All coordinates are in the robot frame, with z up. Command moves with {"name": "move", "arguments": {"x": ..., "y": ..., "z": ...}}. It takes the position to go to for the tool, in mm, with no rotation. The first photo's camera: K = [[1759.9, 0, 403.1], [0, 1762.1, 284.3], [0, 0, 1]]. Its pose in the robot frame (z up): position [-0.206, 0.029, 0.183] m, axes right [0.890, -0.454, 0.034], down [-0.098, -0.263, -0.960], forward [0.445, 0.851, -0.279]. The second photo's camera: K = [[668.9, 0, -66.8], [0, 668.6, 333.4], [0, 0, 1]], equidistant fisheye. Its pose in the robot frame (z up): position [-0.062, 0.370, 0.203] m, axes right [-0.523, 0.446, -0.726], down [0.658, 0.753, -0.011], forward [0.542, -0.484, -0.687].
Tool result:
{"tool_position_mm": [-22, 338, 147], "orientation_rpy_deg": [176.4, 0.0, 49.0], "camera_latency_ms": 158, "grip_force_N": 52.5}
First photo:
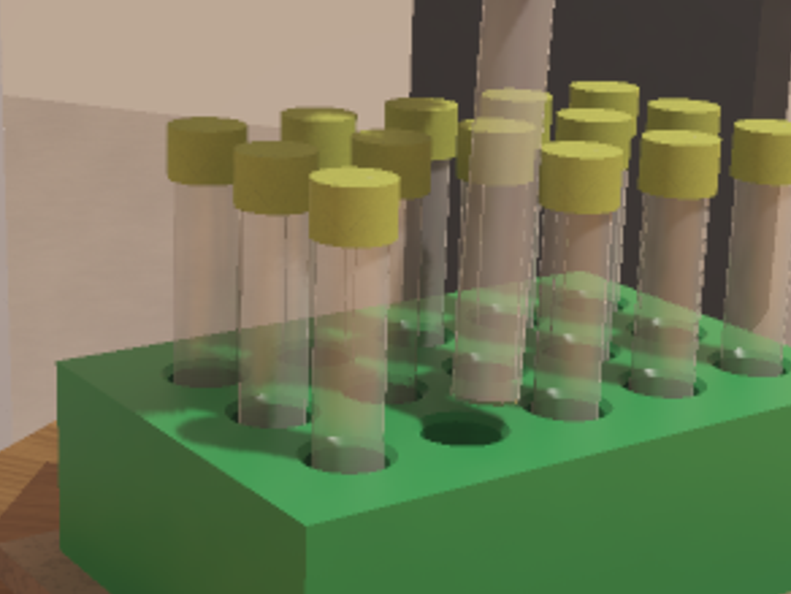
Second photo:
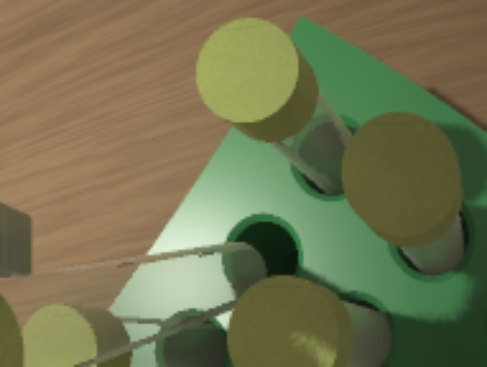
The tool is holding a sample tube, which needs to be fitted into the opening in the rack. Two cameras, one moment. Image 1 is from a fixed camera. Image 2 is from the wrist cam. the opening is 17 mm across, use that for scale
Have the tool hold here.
{"name": "move", "arguments": {"x": -22, "y": 338, "z": 147}}
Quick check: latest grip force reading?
52.5 N
